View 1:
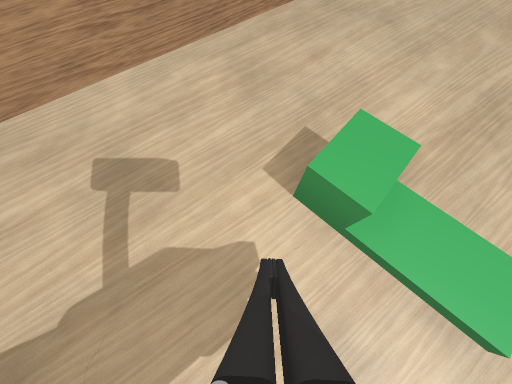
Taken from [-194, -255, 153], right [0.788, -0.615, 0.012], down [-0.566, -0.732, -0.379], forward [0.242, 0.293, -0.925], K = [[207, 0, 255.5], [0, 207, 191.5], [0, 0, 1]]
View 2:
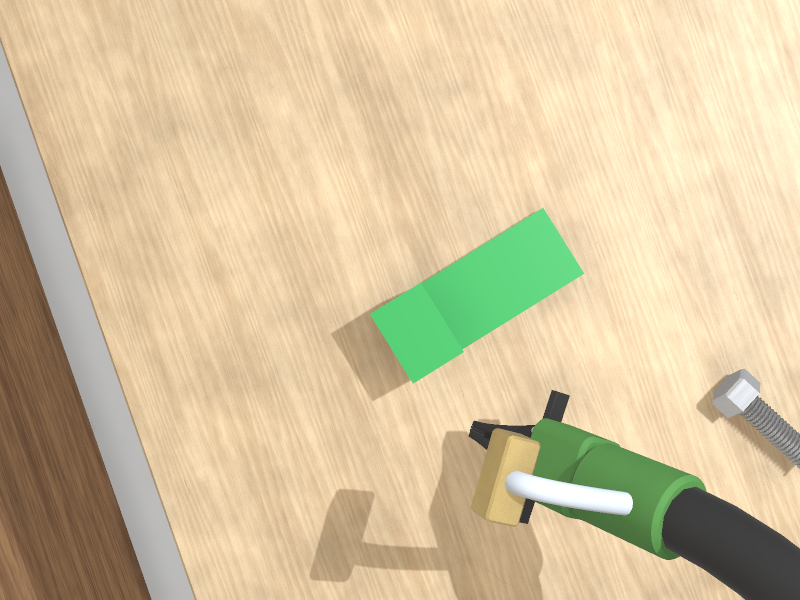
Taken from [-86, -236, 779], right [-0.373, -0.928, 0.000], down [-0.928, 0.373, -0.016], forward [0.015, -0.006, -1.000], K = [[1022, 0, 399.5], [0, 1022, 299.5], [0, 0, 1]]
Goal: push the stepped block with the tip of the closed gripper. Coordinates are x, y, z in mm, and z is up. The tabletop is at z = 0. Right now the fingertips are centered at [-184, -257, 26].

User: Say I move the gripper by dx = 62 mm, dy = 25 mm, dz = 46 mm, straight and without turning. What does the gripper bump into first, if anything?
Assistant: Nothing

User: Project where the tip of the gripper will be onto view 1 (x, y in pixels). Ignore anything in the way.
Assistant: [345, 135]
